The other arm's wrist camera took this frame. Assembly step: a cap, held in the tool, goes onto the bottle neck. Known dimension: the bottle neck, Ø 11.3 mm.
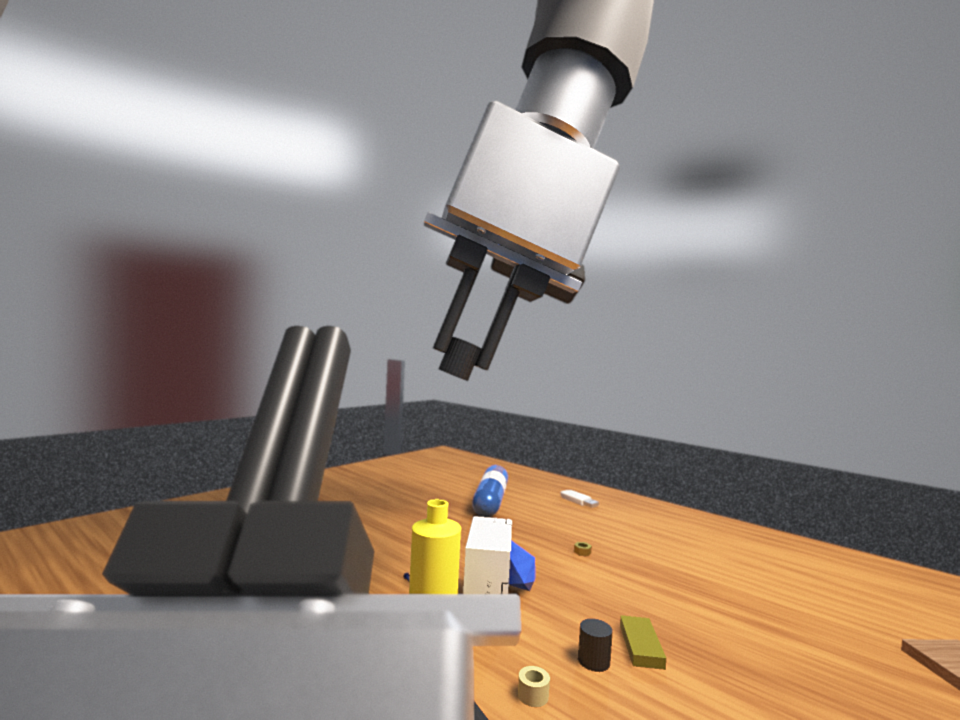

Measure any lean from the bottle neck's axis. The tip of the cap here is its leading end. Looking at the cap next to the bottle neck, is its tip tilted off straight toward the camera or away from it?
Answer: Its tip is tilted off toward the camera.
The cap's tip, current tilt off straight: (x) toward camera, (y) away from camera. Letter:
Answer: x
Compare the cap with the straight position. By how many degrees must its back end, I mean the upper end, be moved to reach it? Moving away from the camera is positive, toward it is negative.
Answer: -6°
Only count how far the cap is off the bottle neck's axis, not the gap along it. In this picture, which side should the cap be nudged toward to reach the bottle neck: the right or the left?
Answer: It should be nudged toward the left.
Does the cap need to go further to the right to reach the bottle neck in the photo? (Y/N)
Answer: N
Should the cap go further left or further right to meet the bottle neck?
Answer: left
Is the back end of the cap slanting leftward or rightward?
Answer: It slants rightward.
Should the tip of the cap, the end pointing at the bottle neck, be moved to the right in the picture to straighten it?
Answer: Yes
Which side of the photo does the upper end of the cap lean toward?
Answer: The right.
